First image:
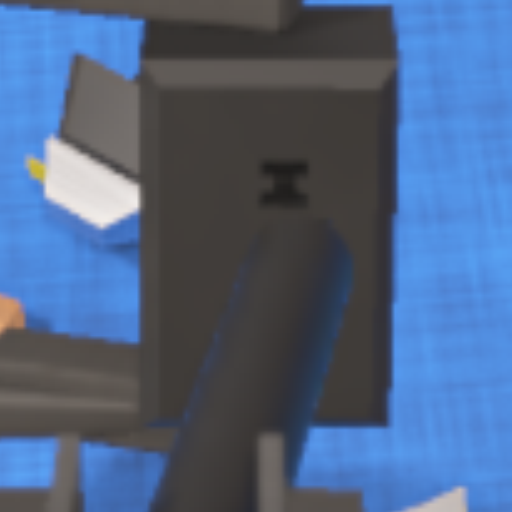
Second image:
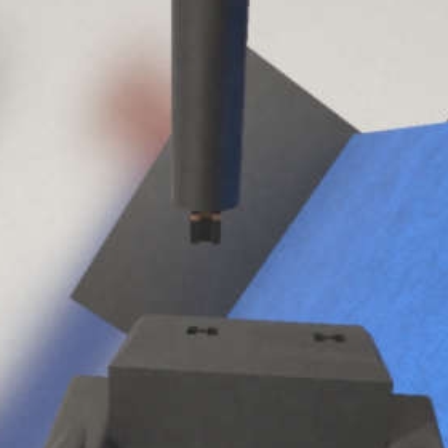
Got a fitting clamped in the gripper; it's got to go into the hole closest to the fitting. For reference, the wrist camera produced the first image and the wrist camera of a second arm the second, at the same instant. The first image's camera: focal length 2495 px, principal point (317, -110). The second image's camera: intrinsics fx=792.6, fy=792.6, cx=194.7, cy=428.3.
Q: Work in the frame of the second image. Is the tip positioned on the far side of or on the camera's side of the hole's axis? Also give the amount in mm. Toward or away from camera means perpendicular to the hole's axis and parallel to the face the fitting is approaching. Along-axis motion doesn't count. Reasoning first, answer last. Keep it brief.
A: The second image: tip at (204, 239), hole at (202, 330)
The first image: tip at (308, 241), hole at (284, 185)
Let g be the gap along the axis, d the offset away from the second image's camera, and s the offset to the right in the second image
s ≈ -0.2 mm
In the second image it looks 12.2 mm out along the axis: 0.97 g + 0.25 d = 12.2
In the first image it looks 1.8 mm across the axis (right is positive): 1.0 d + 0.03 s = 1.8
Solving: g = 12.1 mm, d = 1.8 mm
Final answer: 1.8 mm to the far side
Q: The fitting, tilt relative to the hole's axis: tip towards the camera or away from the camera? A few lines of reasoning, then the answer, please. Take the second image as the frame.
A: If it were straight, the fitting would be seen about 82° from end-on
It's seen about 72° from end-on
Its tail end leans 82 - 72 = 10° towards the camera, so its tip points away from the camera
Final answer: Away
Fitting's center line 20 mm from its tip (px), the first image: (270, 354)
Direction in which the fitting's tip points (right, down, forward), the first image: [0.14, -0.28, 0.95]
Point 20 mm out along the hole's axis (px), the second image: (208, 178)
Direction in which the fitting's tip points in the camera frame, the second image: [-0.02, 0.86, 0.51]
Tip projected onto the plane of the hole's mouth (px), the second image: (201, 327)
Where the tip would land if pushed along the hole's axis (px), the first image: (305, 181)
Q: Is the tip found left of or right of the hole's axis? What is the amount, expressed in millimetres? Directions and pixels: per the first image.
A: 1.8 mm right
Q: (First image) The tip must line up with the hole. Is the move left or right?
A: Left
